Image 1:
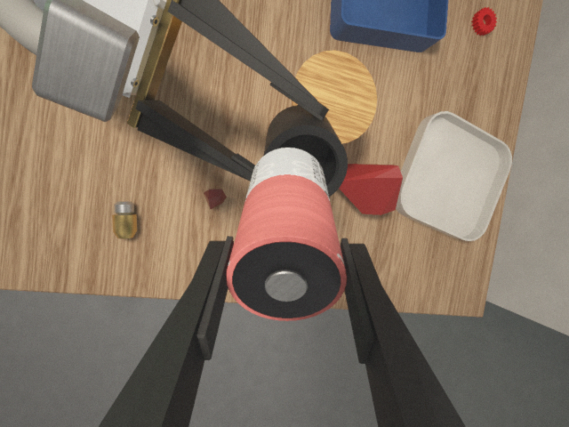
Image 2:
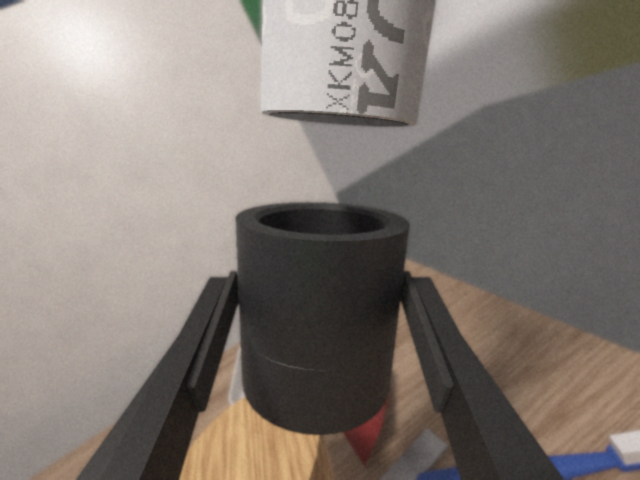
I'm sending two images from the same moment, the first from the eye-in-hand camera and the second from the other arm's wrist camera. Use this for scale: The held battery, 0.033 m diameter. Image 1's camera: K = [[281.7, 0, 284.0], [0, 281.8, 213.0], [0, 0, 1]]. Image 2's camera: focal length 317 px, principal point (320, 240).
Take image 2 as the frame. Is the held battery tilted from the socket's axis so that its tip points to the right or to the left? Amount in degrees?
Left, 2°
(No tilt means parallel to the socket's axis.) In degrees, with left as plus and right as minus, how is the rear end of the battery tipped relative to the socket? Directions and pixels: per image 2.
-2°
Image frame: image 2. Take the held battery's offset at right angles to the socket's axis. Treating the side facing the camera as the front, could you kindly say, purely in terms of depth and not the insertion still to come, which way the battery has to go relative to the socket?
Toward the back
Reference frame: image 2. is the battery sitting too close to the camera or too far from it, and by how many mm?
too close to the camera, 9.7 mm
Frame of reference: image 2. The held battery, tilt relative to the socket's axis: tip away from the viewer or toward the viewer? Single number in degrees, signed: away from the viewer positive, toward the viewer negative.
+1
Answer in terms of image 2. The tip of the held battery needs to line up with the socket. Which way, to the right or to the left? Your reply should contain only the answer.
Left
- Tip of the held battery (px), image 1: (288, 182)
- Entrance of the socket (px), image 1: (305, 168)
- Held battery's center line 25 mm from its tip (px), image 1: (287, 212)
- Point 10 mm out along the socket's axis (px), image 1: (306, 176)
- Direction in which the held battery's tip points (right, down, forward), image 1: [0.02, -0.55, 0.84]
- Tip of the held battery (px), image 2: (338, 121)
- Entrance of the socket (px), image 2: (322, 216)
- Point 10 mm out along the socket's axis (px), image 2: (324, 178)
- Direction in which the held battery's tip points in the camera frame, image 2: [-0.07, 0.95, 0.30]
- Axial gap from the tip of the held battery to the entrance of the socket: 23.3 mm
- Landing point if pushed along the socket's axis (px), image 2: (332, 225)
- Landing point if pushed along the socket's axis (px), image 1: (287, 163)
